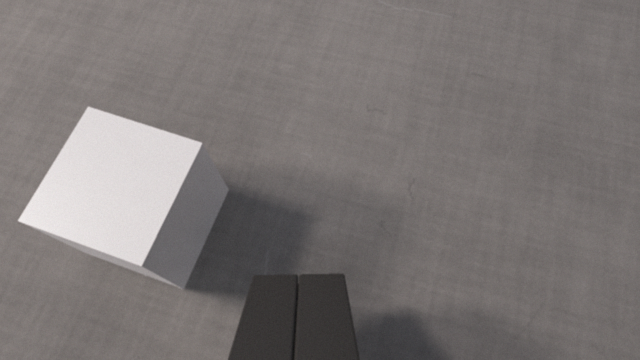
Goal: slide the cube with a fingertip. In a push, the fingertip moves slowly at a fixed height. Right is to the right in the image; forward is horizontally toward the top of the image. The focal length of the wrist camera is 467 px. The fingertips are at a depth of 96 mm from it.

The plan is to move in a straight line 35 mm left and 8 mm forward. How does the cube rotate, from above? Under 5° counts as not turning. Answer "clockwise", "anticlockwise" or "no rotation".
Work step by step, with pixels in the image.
The push goes from (300, 305) to (135, 267).
In the image, it goes mostly left.
The center of mass is at (138, 203).
The push's line passes below the center of mass.
Pushing left, below the center of mass, turns it clockwise.
Answer: clockwise
